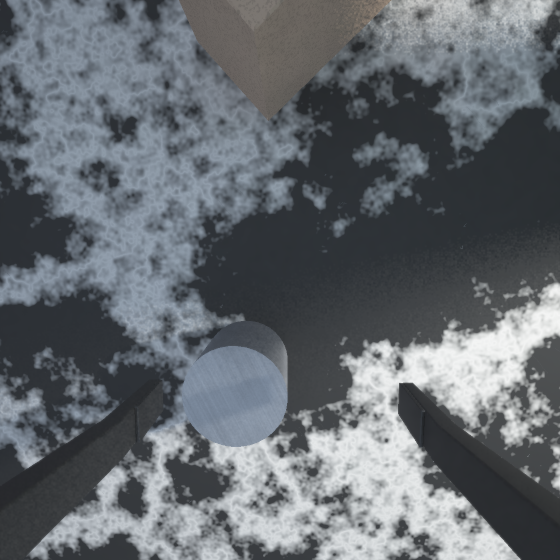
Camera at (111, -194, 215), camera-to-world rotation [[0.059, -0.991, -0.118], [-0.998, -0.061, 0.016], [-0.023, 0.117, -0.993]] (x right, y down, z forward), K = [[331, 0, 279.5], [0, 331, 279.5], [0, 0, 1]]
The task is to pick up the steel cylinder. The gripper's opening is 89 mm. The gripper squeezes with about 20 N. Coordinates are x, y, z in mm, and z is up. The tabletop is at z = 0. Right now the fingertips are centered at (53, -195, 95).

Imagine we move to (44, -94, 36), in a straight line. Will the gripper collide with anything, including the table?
Yes.

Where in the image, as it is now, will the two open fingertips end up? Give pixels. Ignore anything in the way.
(24, 350) and (180, 352)

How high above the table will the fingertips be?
36 mm

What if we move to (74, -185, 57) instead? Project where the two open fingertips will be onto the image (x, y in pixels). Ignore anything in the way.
(173, 317) and (356, 318)

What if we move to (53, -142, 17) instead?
(125, 330) and (269, 332)

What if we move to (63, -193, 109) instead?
(142, 384) and (409, 387)

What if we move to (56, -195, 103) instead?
(155, 395) and (406, 399)

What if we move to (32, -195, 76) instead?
(178, 420) and (379, 423)
